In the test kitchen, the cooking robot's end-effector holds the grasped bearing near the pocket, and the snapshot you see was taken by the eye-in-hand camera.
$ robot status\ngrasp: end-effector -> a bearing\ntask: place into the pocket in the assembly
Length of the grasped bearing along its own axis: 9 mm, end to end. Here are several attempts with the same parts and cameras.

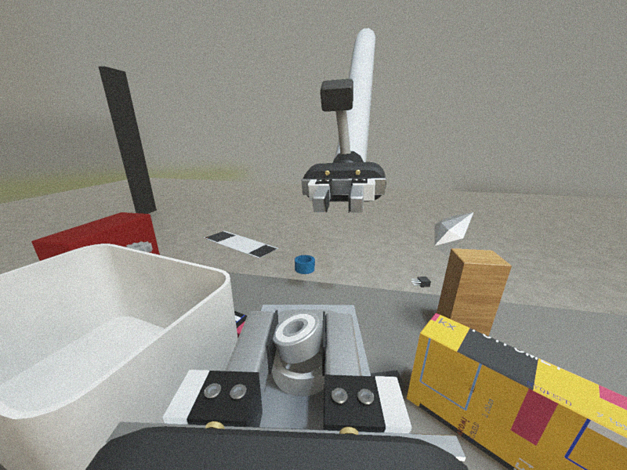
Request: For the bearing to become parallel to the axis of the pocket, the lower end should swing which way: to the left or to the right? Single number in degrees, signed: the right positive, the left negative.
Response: -19
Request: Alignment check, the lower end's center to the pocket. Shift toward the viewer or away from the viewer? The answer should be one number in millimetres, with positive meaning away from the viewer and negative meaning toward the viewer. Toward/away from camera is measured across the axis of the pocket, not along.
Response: 3
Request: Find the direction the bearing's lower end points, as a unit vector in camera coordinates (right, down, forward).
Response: [0.32, 0.91, 0.27]

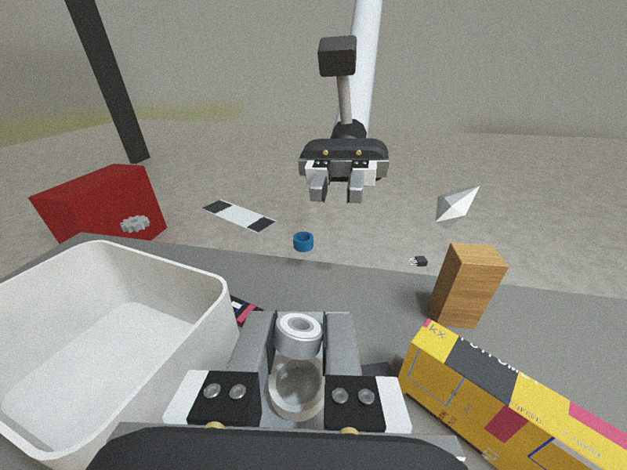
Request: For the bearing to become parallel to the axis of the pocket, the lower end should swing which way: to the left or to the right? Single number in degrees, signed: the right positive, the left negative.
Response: 15
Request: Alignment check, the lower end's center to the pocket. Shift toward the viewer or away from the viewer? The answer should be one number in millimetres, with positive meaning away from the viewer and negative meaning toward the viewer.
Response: -2
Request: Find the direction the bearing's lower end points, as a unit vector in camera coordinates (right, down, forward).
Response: [-0.22, 0.95, 0.21]

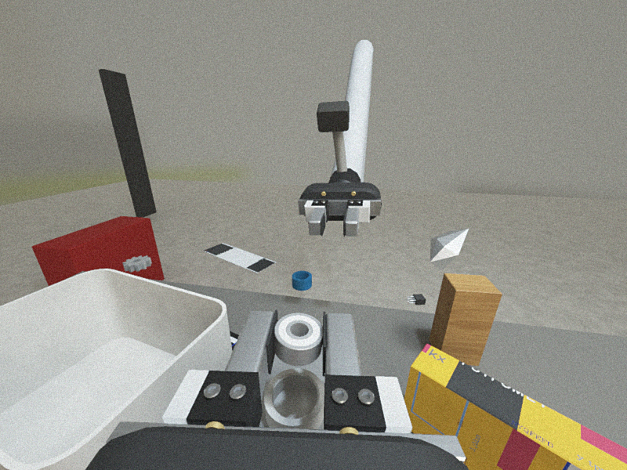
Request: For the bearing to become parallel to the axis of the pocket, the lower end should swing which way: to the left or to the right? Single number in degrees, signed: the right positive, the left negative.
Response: 5
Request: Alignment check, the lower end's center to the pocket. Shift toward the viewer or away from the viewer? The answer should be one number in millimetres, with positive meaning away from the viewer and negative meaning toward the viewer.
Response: -1
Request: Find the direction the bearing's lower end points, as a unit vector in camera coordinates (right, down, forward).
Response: [-0.10, 0.91, 0.39]
